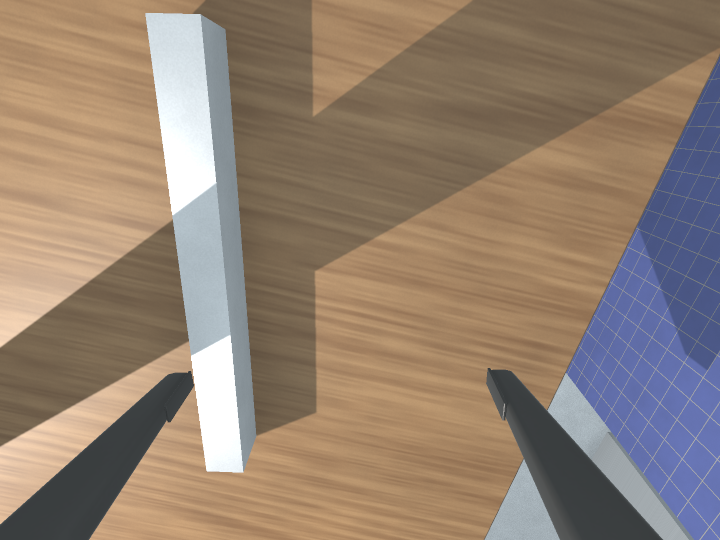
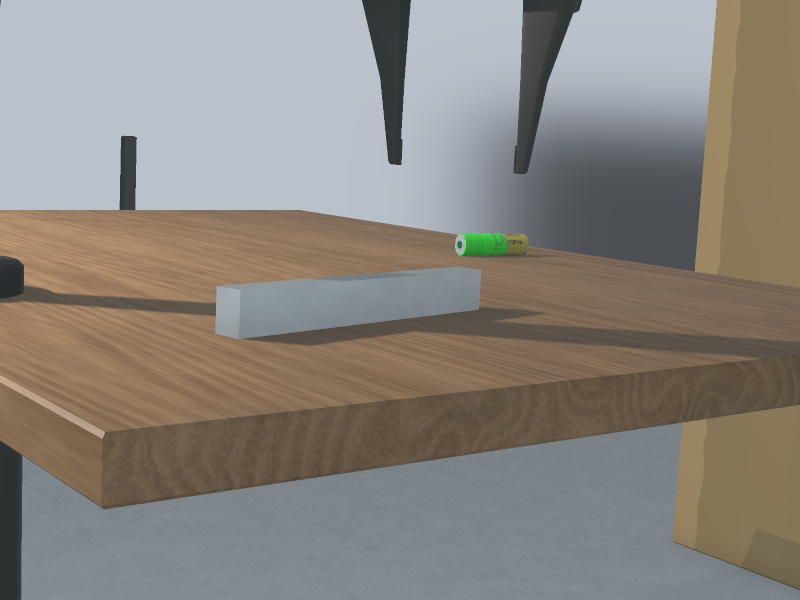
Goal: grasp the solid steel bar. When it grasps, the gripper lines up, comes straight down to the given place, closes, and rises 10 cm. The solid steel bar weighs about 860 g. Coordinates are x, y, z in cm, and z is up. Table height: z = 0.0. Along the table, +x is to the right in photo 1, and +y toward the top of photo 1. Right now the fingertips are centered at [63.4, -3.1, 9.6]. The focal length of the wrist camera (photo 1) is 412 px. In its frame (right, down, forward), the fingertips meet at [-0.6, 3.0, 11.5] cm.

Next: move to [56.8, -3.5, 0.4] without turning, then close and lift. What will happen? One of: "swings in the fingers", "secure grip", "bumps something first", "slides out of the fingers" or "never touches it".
secure grip

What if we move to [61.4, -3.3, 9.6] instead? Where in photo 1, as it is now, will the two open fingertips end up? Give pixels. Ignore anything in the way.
[124, 381] and [414, 379]

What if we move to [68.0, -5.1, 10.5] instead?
[355, 461] and [660, 460]

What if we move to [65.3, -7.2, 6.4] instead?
[289, 419] and [503, 418]

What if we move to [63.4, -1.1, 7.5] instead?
[210, 285] and [475, 280]

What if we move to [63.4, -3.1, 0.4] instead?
[268, 267] and [436, 264]

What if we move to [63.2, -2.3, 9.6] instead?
[181, 354] and [482, 351]

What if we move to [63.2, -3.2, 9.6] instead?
[189, 381] and [481, 378]
